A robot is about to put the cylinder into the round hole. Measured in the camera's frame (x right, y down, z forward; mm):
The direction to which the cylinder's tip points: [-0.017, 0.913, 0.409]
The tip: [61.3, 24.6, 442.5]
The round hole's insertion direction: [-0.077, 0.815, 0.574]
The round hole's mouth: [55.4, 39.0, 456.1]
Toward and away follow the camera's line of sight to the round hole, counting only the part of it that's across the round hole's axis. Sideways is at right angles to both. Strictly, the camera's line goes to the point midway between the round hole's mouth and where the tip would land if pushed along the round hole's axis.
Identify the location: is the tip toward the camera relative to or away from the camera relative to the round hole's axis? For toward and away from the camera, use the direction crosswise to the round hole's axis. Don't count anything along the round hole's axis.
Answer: Toward

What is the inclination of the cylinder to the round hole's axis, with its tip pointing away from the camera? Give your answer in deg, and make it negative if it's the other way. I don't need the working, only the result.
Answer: -10

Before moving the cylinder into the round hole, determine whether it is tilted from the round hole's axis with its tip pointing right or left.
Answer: Right

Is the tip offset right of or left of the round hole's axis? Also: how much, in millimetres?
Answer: Right, 4.9 mm
